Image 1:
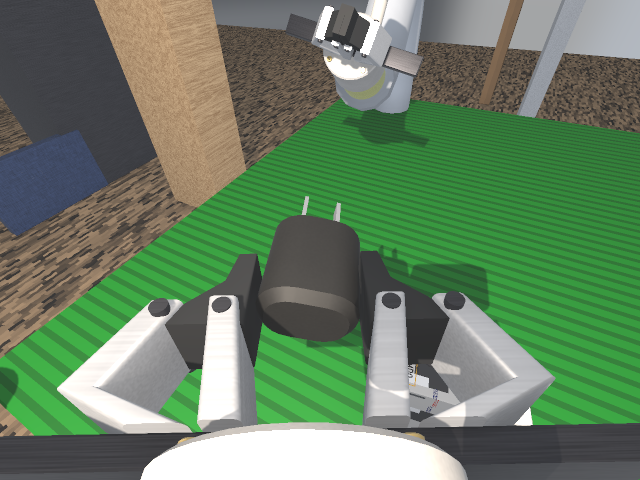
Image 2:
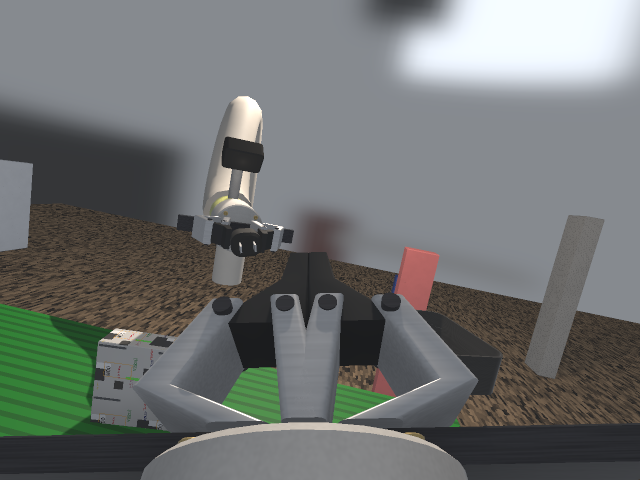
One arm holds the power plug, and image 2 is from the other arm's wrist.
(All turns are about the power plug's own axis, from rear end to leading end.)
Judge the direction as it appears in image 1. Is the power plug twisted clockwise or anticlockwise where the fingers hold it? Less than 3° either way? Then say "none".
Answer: Clockwise

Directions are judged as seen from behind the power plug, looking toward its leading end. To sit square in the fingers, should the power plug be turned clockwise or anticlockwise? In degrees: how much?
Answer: Anticlockwise, 12°

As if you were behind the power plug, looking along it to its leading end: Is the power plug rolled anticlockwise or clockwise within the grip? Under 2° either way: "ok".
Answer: Clockwise

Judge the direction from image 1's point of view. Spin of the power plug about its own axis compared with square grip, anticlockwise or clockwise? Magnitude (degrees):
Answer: Clockwise, 12°
